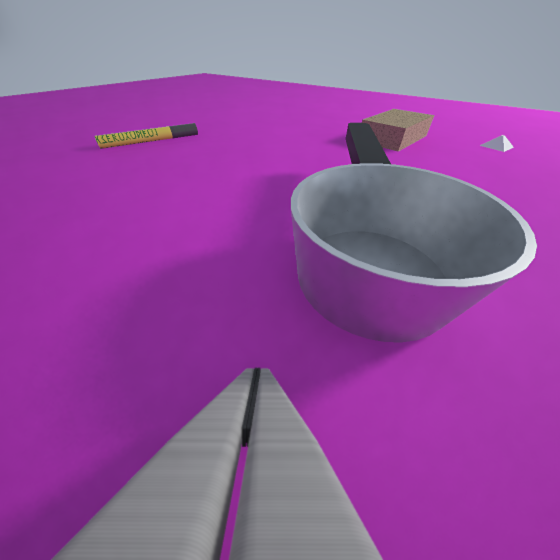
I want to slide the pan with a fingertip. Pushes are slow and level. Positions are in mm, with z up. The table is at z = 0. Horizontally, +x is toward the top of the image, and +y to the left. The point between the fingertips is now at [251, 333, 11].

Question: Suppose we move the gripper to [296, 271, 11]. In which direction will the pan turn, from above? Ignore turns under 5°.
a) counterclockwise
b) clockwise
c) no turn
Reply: a

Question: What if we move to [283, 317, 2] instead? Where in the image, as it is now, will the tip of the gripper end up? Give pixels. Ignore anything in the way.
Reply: [290, 323]

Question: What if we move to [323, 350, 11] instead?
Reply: [238, 264]

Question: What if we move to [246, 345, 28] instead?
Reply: [221, 370]
